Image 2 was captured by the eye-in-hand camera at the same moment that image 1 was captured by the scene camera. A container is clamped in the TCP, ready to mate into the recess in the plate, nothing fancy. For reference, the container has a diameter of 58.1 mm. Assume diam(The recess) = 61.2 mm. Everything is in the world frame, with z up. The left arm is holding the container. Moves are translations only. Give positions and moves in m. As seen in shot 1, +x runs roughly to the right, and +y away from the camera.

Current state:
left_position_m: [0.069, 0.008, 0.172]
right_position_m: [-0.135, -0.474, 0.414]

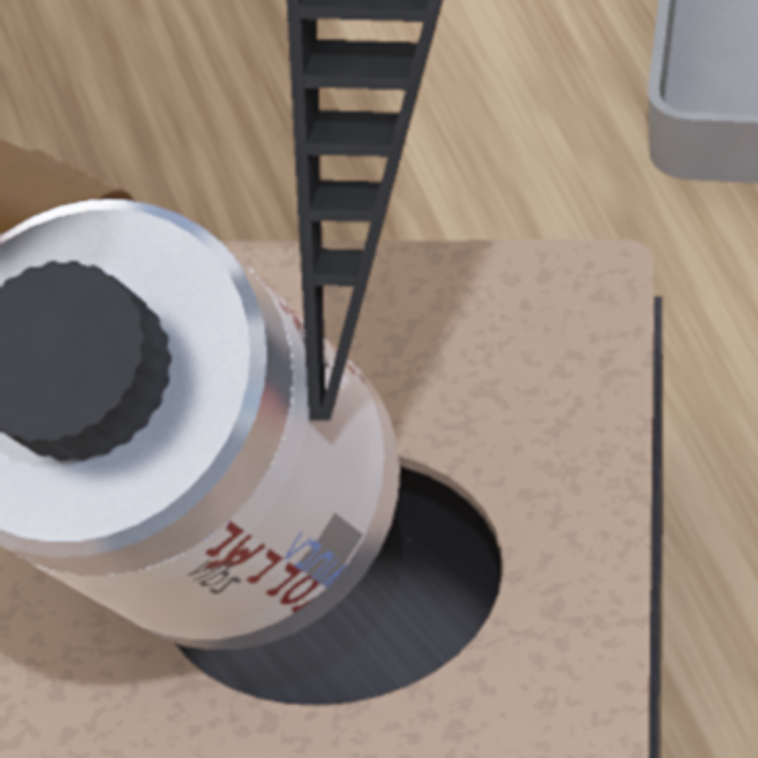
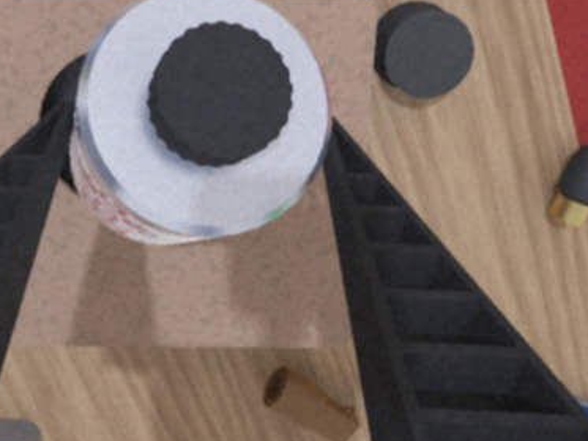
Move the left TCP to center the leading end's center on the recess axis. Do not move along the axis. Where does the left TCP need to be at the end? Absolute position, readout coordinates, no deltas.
[0.083, 0.006, 0.172]
